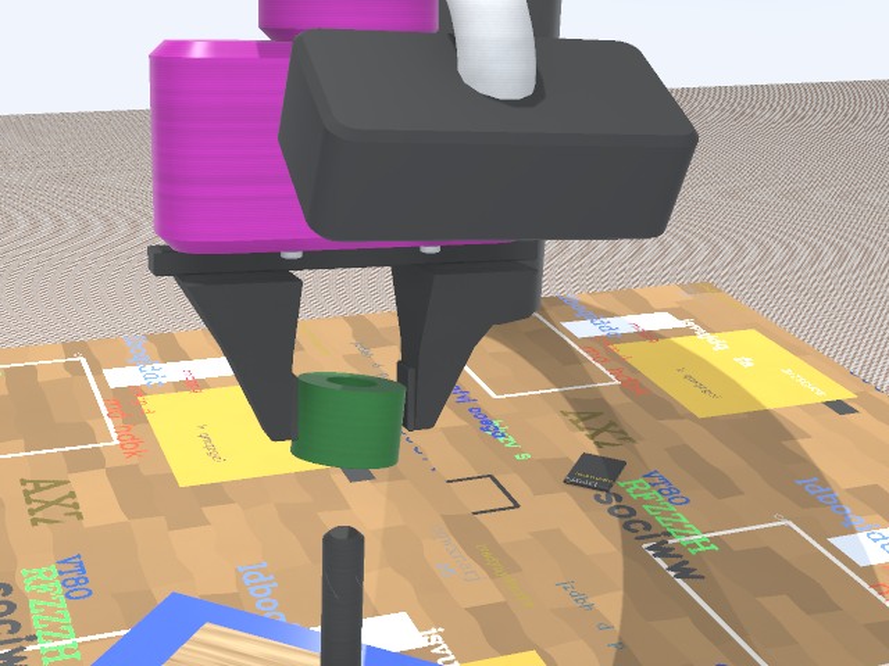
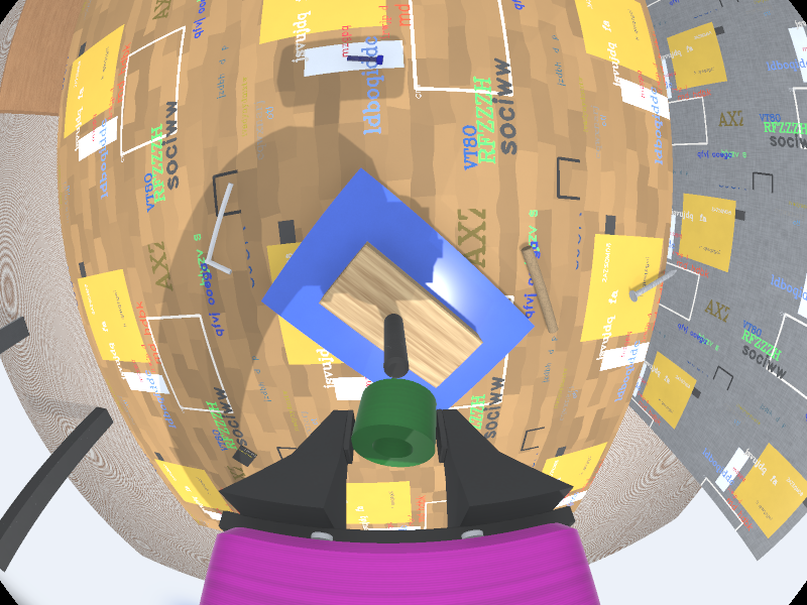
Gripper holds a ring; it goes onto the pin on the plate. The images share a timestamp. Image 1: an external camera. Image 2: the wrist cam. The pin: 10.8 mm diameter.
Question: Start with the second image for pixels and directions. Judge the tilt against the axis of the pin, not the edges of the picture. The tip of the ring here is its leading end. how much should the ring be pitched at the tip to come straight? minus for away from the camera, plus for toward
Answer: -12°

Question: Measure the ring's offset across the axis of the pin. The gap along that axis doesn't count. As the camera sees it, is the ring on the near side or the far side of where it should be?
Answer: the far side

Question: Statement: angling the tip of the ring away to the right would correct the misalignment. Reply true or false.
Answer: false

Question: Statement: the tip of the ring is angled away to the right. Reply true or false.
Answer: true

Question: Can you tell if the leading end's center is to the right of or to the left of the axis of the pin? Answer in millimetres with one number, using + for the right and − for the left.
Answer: 0.1

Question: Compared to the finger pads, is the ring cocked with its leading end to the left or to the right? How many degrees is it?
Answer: Right, 7 degrees

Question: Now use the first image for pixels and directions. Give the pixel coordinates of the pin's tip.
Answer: [343, 532]

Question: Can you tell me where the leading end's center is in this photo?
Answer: [344, 456]

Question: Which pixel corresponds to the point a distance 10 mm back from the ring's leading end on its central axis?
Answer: [348, 417]

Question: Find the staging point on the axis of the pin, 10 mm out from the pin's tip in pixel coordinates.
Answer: [344, 497]

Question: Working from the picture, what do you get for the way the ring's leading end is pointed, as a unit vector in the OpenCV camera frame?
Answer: [-0.11, 0.99, 0.12]

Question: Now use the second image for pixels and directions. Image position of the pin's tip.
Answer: [396, 370]

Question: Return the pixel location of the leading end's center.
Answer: [398, 403]

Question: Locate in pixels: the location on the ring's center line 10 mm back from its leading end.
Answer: [395, 425]

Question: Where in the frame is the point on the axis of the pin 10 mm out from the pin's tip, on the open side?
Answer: [397, 383]

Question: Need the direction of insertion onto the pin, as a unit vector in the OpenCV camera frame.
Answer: [-0.05, -0.34, 0.94]

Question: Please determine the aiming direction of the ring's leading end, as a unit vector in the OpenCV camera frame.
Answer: [0.09, -0.53, 0.84]

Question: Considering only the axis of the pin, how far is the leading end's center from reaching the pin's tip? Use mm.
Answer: 21.0 mm

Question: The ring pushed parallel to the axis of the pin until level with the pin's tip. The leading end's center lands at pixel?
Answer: [396, 372]

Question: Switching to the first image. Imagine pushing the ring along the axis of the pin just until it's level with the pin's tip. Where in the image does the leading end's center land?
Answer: [342, 530]
